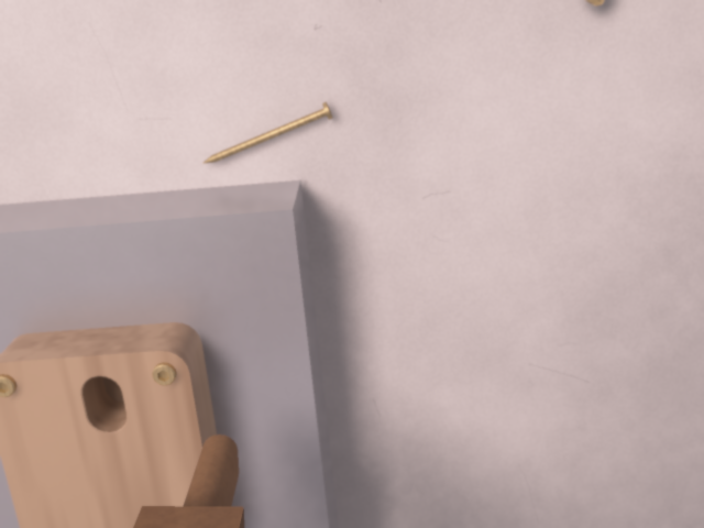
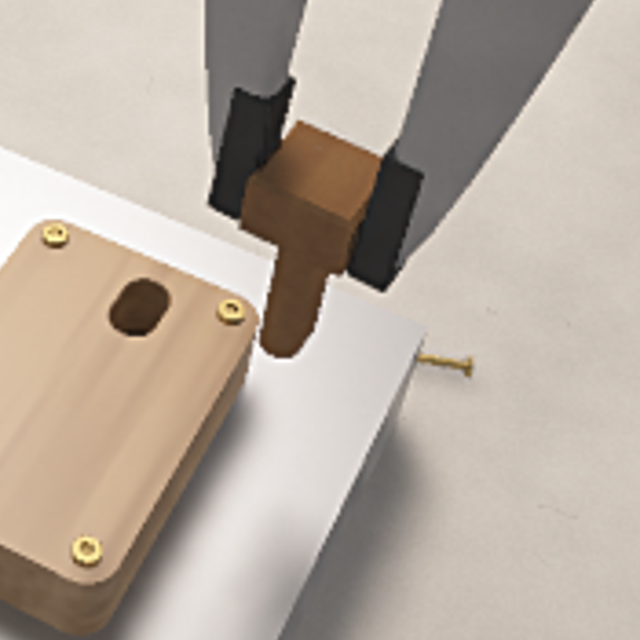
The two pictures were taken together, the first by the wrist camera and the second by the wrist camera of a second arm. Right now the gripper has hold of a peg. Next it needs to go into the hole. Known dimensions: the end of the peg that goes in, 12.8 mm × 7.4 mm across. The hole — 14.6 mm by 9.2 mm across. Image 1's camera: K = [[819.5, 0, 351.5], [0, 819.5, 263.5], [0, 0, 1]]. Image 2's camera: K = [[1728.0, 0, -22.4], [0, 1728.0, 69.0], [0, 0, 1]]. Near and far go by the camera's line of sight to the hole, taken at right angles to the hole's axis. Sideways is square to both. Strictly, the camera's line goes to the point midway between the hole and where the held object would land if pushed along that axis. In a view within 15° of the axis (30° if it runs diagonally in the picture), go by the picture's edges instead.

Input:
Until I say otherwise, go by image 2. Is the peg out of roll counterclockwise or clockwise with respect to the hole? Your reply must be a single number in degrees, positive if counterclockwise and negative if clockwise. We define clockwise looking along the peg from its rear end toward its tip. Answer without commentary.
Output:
-5
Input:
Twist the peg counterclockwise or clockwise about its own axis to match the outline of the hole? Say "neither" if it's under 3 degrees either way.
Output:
Counterclockwise
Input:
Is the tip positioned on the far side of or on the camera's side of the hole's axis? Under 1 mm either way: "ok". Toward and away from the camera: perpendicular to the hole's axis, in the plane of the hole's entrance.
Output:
Camera's side
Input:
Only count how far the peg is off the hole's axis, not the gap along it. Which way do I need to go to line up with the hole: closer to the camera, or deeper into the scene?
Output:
Deeper into the scene.
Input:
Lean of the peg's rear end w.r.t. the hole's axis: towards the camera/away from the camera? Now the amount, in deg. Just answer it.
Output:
0 degrees
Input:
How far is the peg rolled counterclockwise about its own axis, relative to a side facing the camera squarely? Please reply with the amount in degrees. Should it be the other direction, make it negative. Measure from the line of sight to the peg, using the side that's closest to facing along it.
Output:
-17
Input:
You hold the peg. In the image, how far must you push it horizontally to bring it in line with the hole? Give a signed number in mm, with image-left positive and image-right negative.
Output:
+26.2 mm
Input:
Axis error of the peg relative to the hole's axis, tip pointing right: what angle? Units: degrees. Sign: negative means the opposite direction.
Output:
0
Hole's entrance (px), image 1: (104, 405)
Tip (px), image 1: (221, 460)
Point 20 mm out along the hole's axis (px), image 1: (76, 454)
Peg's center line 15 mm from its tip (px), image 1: (208, 504)
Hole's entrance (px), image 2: (139, 307)
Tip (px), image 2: (287, 332)
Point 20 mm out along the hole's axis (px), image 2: (151, 232)
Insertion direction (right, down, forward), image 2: [-0.04, 0.75, 0.66]
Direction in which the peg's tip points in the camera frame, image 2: [-0.04, 0.75, 0.66]
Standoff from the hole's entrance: 16.9 mm
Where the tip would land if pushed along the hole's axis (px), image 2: (271, 394)
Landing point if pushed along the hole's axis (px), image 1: (232, 419)
